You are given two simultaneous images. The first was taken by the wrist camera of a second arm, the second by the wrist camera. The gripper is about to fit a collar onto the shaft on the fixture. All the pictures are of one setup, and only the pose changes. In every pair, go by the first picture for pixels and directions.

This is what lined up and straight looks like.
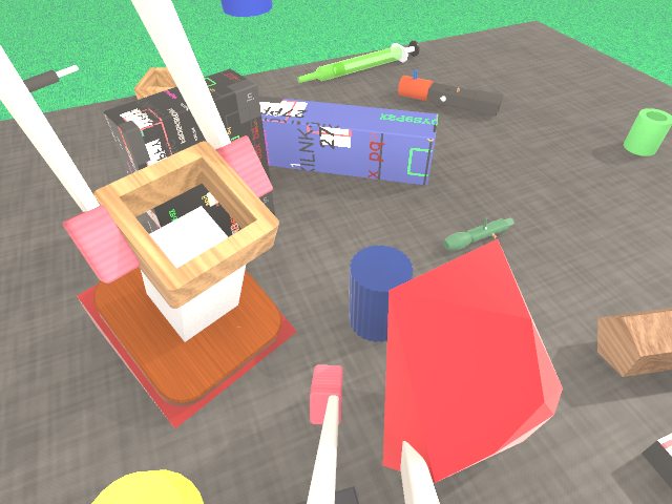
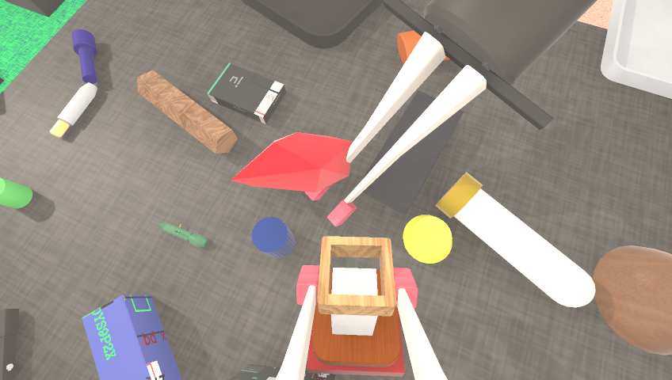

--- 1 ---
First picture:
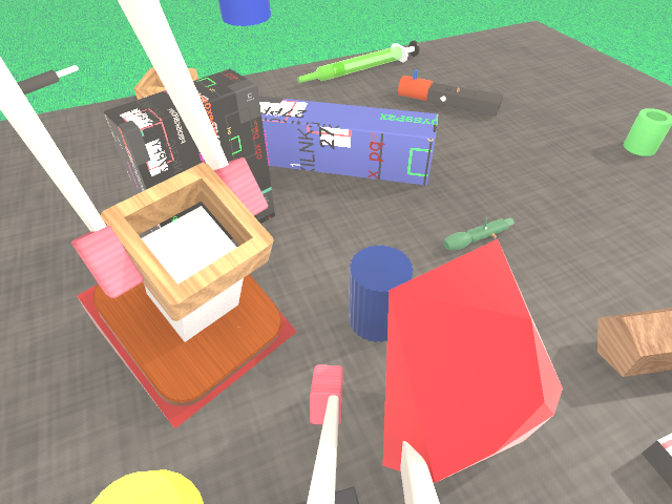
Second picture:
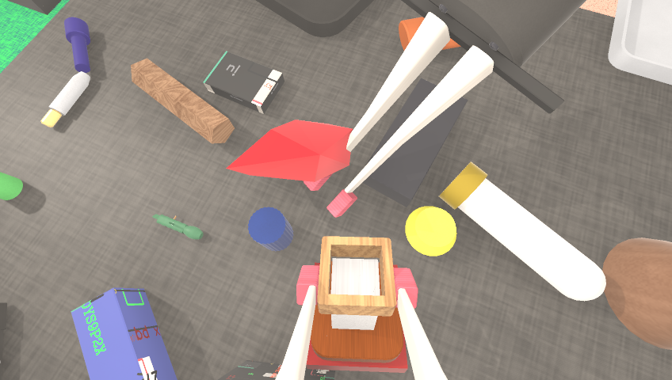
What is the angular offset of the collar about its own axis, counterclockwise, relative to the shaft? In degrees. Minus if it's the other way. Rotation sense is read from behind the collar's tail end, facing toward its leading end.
0

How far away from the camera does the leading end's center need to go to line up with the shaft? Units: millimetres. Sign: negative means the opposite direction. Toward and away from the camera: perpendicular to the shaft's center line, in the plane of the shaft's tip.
-0.2

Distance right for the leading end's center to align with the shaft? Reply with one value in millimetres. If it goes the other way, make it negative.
0.1

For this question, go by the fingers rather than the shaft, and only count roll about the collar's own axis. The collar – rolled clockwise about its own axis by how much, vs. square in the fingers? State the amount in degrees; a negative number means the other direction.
0
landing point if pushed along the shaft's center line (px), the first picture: (191, 250)
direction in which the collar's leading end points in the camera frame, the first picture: [-0.25, 0.47, 0.85]
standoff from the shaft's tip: 1.2 mm

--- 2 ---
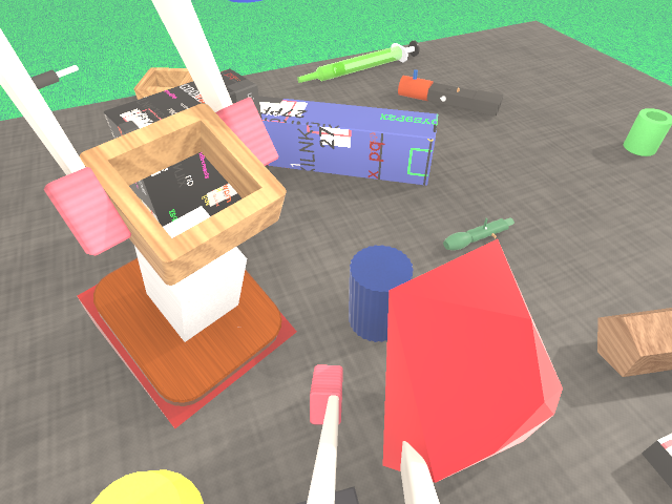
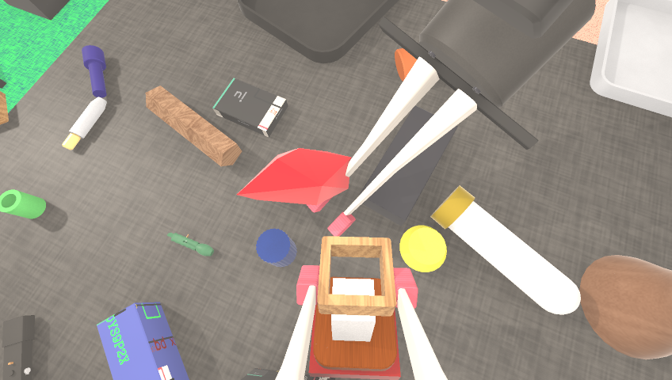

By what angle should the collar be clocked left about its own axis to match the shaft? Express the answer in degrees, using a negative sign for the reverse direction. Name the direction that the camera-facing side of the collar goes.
0

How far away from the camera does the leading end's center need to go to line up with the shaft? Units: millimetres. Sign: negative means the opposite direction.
-0.2

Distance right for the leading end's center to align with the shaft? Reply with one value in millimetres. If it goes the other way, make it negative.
0.4

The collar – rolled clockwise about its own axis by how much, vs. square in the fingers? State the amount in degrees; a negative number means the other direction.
0
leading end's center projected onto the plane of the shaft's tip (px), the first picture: (190, 250)
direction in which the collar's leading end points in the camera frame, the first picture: [-0.25, 0.47, 0.85]
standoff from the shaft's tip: 25.9 mm
